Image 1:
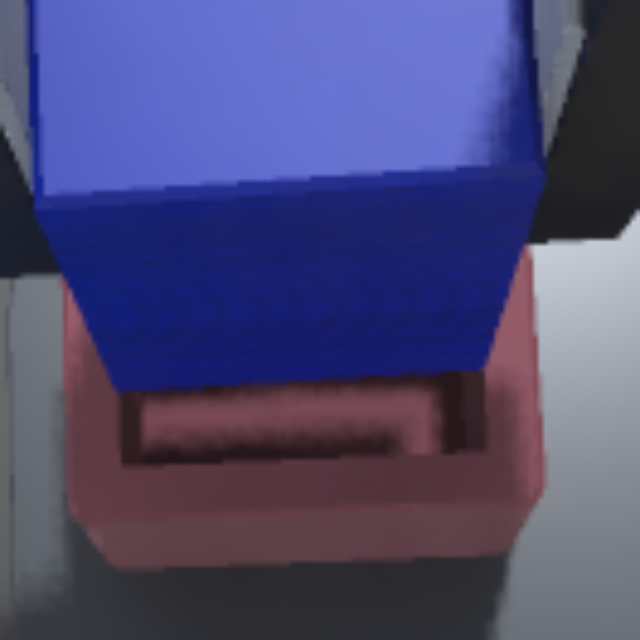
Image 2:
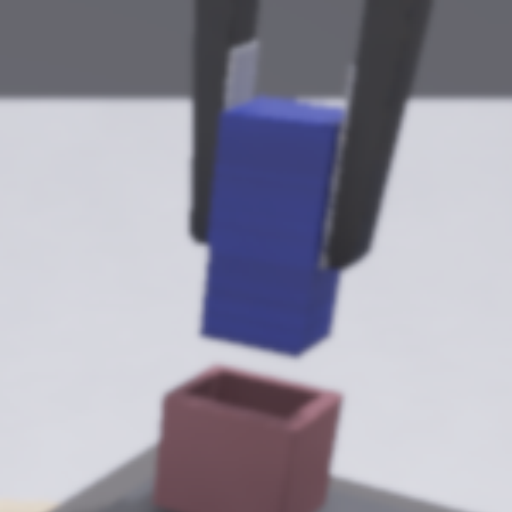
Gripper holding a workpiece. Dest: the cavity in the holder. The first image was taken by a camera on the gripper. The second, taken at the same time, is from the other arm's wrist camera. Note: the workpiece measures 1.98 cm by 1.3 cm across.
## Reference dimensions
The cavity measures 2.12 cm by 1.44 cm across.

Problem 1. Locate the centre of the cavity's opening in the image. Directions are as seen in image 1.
(298, 336)
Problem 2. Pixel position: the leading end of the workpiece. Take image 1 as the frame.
(292, 264)
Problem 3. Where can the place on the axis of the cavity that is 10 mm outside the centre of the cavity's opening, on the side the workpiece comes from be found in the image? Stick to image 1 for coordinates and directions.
(295, 296)
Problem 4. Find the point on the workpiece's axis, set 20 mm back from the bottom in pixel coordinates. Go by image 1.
(286, 158)
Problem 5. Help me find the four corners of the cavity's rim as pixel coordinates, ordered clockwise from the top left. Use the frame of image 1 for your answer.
(113, 225), (474, 207), (488, 451), (120, 467)
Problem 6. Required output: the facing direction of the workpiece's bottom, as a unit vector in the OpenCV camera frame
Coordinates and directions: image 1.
[0.08, 0.18, 0.98]
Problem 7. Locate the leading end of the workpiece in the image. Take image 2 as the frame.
(264, 338)
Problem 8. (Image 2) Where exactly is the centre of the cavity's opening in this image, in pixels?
(252, 393)
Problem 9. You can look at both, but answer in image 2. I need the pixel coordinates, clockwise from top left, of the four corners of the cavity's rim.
(182, 393), (221, 369), (324, 394), (286, 419)
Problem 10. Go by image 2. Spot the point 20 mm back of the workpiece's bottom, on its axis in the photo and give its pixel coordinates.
(279, 223)
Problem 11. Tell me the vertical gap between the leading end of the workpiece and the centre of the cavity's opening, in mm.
9.6 mm
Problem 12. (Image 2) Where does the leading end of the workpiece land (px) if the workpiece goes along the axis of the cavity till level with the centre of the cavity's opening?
(257, 390)
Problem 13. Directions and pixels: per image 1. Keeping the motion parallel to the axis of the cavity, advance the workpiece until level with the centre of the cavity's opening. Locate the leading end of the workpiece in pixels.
(294, 305)
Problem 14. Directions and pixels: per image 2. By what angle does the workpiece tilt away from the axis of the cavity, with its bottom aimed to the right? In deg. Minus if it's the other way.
0.0
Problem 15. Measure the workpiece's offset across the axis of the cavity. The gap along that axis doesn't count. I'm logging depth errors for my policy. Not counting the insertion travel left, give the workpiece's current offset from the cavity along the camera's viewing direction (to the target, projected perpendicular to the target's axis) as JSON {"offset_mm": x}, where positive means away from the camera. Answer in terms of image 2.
{"offset_mm": 1.7}
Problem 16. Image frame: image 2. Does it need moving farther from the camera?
No.
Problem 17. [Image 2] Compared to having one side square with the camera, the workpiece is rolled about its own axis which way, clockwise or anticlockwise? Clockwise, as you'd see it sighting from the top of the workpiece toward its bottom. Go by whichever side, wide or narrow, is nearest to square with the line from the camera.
clockwise
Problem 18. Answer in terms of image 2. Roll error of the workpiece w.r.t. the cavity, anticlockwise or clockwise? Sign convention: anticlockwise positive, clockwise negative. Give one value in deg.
1.0
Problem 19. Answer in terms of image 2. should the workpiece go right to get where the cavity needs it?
no
